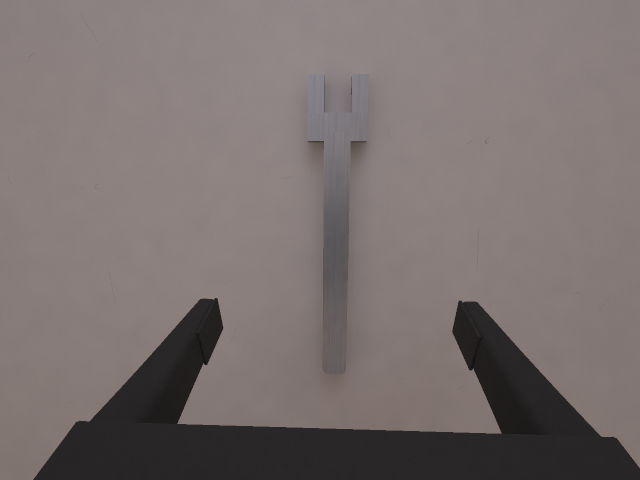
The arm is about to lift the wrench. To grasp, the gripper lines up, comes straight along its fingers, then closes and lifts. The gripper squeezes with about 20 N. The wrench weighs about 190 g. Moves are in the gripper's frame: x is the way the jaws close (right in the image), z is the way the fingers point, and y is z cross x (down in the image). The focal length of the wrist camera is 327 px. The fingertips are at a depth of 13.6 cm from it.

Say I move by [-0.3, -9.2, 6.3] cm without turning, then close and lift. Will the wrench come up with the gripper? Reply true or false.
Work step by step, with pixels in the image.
Open fingertips: [226, 68] and [437, 63]
Their height above the table: 2.7 cm
Way in: clear.
Between the pads: nothing. They close 1.7 cm short of it.
Answer: false

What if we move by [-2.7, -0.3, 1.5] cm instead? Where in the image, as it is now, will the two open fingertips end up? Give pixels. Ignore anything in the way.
[171, 285] and [383, 287]

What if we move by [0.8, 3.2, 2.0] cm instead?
[258, 337] and [448, 340]

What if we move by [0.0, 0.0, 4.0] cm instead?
[244, 263] and [429, 264]

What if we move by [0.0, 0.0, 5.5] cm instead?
[251, 250] and [423, 250]
